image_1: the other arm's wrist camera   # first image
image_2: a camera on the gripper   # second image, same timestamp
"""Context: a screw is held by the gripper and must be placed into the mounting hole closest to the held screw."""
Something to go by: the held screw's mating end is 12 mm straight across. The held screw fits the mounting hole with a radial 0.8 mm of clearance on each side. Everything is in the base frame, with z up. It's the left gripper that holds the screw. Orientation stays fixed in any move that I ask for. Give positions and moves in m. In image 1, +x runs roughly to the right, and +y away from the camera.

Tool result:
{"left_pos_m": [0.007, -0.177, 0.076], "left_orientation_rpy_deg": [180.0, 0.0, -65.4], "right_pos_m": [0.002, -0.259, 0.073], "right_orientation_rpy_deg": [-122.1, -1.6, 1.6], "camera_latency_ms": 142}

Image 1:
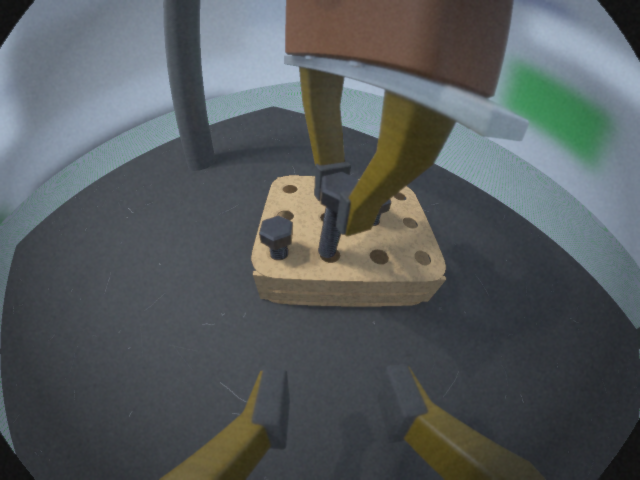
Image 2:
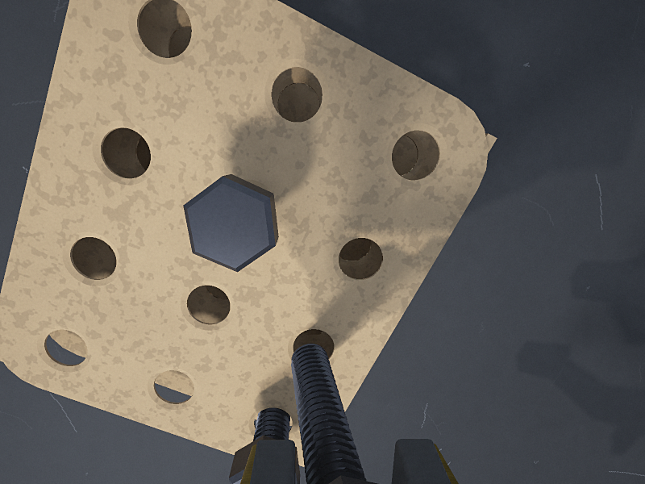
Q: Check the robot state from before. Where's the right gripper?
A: [0.002, -0.259, 0.073]
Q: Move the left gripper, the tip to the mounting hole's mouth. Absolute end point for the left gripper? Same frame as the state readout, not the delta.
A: [0.009, -0.178, 0.073]
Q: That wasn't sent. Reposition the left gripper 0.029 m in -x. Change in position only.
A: [-0.029, 0.000, 0.000]
